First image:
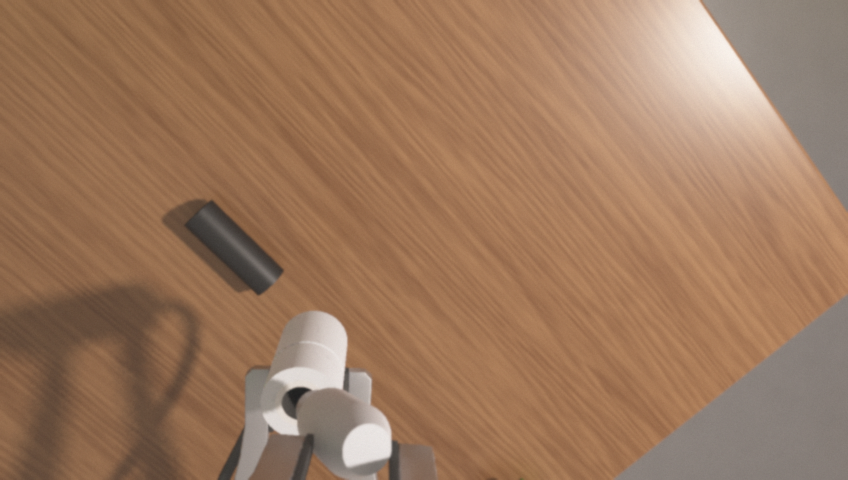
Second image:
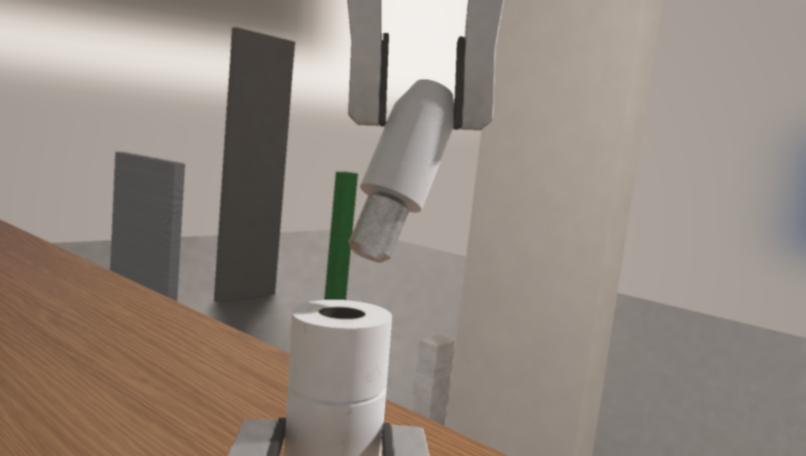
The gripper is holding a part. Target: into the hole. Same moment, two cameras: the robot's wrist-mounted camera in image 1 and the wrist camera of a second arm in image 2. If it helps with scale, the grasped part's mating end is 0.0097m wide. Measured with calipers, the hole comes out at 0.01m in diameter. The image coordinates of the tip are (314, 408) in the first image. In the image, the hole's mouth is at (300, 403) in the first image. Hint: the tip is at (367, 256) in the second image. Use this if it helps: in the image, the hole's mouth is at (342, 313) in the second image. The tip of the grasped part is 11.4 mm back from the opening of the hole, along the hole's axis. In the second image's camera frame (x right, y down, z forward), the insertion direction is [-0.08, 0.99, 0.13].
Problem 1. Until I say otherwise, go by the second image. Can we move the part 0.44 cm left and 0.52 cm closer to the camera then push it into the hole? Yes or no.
No. Swing the part's back end 18 degrees left and 20 degrees closer to the camera, pivoting on its tip. Then make that move, and guide it straight in.
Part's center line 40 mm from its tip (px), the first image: (364, 447)
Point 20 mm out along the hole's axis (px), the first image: (291, 447)
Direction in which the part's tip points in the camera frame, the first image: [-0.39, 0.05, 0.92]
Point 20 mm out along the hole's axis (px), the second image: (348, 218)
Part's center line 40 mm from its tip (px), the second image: (431, 96)
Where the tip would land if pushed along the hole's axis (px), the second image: (363, 307)
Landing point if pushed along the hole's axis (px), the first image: (318, 386)
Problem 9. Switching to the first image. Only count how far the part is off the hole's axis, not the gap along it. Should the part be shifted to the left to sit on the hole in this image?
Yes
